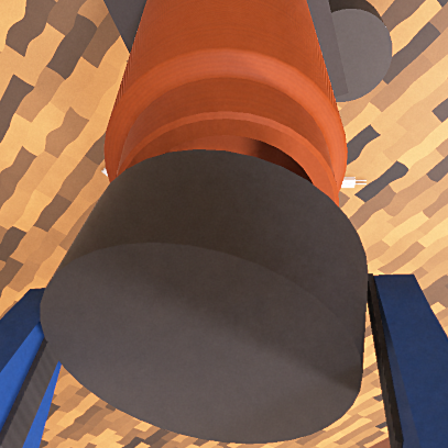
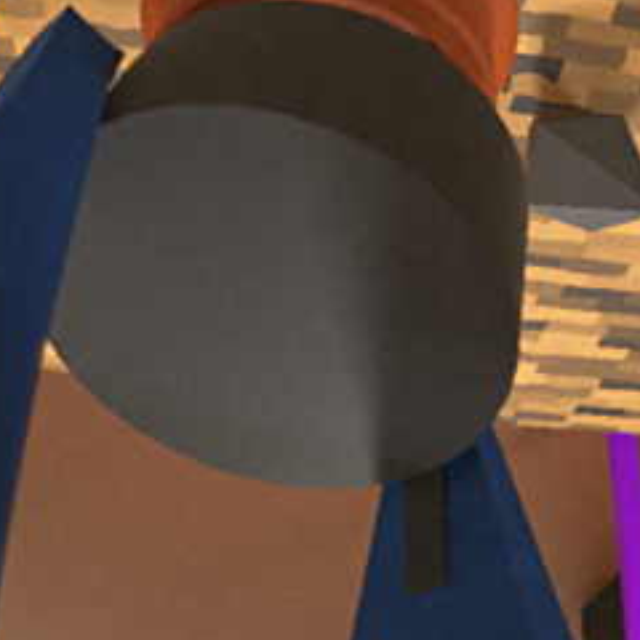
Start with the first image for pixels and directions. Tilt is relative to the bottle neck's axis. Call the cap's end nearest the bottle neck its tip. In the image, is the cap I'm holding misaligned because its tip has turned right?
Yes
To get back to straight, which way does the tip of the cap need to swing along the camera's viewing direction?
Away from the camera
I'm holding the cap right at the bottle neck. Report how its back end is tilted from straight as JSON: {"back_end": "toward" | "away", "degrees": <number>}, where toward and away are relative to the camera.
{"back_end": "away", "degrees": 2.4}
